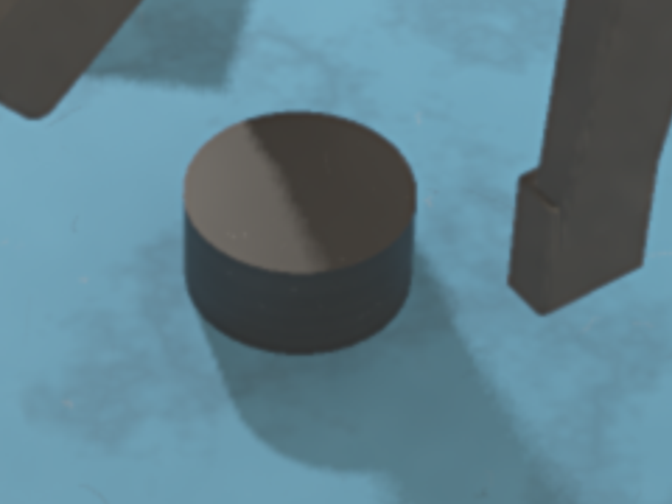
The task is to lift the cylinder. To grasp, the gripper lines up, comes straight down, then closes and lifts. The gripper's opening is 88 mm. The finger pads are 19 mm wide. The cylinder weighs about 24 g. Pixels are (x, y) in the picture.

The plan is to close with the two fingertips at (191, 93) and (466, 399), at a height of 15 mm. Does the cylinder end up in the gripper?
Yes.
